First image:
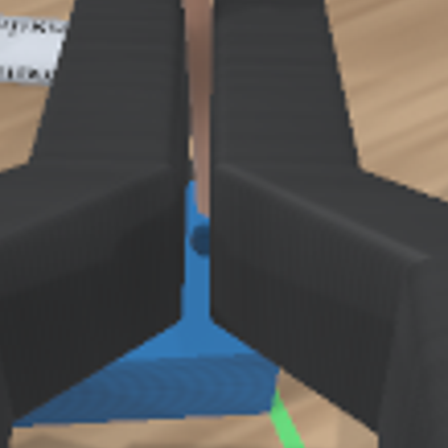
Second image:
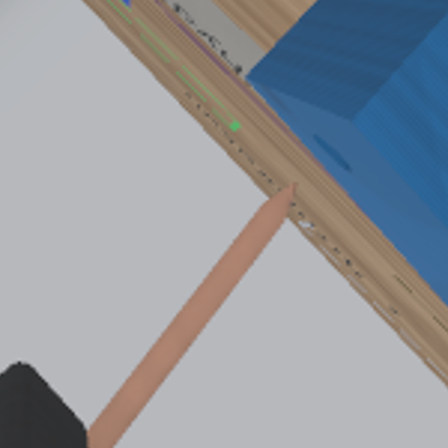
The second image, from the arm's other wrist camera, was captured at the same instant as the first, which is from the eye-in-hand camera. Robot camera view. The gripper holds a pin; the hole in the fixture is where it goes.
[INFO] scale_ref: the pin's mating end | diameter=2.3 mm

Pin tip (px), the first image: x=206, y=215
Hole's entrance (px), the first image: x=207, y=240
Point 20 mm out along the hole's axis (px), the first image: x=209, y=166
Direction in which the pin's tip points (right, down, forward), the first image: [0.05, 0.54, 0.84]
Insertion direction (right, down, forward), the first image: [0.03, 0.61, 0.79]
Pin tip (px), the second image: x=296, y=183
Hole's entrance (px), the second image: x=332, y=152
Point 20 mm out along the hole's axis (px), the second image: x=187, y=316
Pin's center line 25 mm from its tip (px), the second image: x=122, y=410
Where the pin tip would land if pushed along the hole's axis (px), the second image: x=325, y=149
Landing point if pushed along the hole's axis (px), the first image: x=206, y=230
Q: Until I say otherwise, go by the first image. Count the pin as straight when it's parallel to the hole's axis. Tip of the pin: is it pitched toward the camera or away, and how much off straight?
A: Away, 5°
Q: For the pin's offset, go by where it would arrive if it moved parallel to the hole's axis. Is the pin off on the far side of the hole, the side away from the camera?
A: Yes
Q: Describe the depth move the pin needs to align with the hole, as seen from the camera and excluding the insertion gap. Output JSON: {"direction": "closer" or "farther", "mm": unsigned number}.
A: {"direction": "closer", "mm": 1.3}
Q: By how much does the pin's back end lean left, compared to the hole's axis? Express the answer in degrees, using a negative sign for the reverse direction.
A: +1
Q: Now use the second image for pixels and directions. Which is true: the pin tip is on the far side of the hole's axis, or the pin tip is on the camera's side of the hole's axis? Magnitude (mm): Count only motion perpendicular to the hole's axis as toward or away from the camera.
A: Far side, 1.2 mm
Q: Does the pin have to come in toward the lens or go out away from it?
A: in
